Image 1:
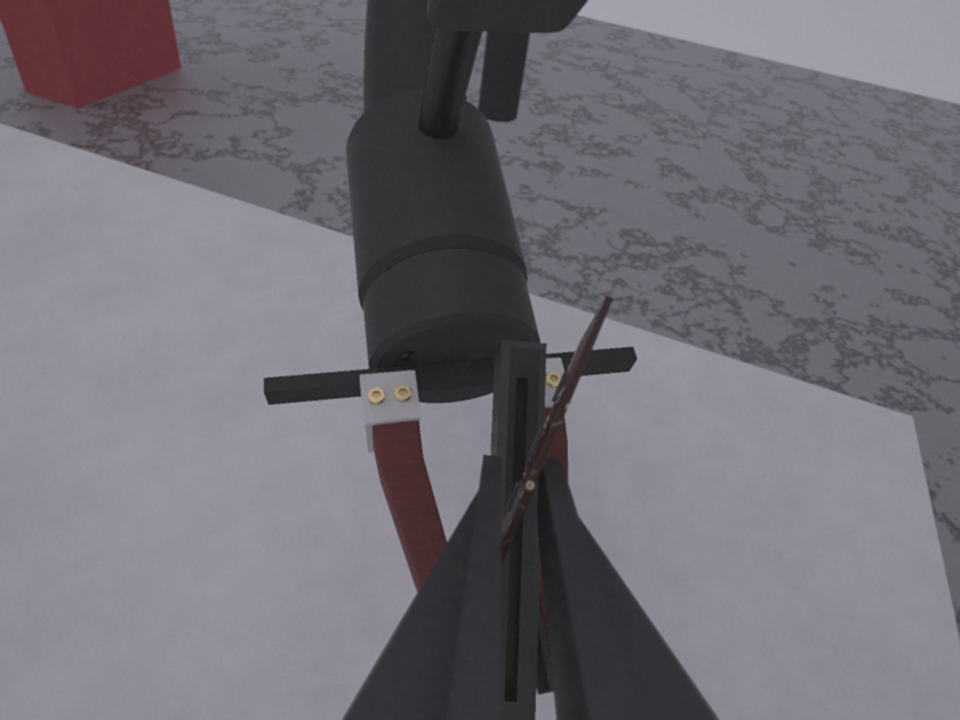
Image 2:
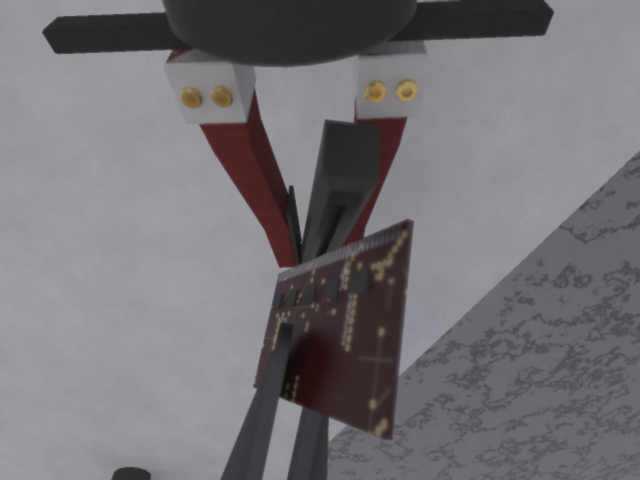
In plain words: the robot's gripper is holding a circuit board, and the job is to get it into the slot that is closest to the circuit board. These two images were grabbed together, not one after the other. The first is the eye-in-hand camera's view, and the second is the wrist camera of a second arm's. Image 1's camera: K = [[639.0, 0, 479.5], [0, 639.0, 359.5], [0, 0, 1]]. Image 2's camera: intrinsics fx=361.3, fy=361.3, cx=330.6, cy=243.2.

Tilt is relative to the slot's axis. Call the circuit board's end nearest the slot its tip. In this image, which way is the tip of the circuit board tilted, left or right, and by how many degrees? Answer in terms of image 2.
Right, 7.2 degrees

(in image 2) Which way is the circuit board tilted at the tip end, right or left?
Right

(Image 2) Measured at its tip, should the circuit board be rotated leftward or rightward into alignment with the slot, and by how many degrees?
Leftward, 7.2°

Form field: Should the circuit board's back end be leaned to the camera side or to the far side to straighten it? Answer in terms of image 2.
The back end should be leaned 2.6° to the far side.

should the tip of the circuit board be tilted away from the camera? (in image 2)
no

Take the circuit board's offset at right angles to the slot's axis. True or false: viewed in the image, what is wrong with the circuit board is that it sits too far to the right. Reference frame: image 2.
True

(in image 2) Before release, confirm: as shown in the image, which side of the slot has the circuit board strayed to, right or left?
Right

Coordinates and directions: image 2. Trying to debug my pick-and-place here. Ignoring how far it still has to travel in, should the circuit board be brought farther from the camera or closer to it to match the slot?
Farther
